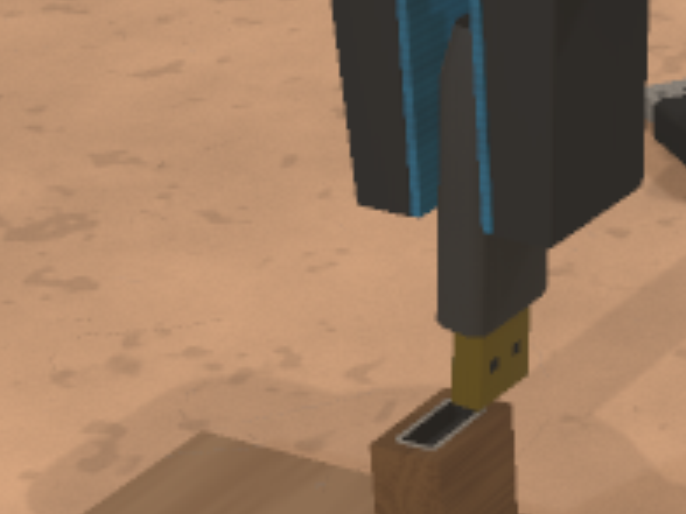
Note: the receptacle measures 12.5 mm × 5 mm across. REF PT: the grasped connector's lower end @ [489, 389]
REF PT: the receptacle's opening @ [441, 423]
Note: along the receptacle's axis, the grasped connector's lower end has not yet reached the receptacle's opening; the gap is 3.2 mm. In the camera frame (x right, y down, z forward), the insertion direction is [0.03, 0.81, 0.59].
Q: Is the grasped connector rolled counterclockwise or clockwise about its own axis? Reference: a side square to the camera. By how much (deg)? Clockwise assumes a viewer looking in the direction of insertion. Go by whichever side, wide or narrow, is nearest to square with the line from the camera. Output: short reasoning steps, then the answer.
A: Across its bottom, its midline runs from [475, 384] to [504, 394]
Square to the camera, that would run from [472, 389] to [506, 390]
So it's rolled about 32° clockwise
Answer: Clockwise, 32 degrees
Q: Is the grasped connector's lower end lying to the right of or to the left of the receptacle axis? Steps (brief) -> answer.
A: Bottom at [489, 389], receptacle at [441, 423]
Gap along the axis ≈ 3.2 mm
Pushed straight in, it lands at [491, 411]
Its miss has a component of 50.1 px right
Scale that way ≈ 7.56 px/mm
Offset = 50.1 / 7.56 = 6.6 mm
Answer: Right
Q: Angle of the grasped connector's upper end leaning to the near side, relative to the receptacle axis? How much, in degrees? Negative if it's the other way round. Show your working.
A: If it were straight, the grasped connector would be seen about 63° from end-on
It's seen about 60° from end-on
Its upper end leans 63 - 60 = 3° to the near side, so its bottom points to the far side
Answer: +3
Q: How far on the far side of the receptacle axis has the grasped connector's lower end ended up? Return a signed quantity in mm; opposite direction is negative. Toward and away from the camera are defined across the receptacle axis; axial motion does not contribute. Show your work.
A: Bottom at [489, 389], receptacle at [441, 423]
Gap along the axis ≈ 3.2 mm
Pushed straight in, it lands at [491, 411]
Its miss has a component of 9.2 px to the far side
Scale that way ≈ 3.5 px/mm
Offset = 9.2 / 3.5 = 2.6 mm
Answer: +2.6
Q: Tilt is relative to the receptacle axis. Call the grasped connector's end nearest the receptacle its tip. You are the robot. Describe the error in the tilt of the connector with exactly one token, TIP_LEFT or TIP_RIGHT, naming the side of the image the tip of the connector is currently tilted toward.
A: TIP_LEFT
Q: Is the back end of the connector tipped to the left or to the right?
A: right
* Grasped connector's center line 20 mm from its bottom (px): [493, 251]
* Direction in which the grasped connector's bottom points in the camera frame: [-0.04, 0.77, 0.63]
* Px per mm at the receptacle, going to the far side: 3.5
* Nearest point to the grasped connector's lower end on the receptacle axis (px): [440, 401]
